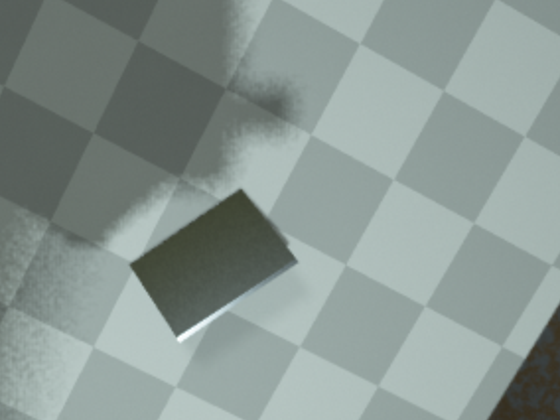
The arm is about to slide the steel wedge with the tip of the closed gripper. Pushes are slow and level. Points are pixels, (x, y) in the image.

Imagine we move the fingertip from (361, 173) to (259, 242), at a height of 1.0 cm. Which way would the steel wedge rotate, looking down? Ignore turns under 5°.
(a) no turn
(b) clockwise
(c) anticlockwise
a
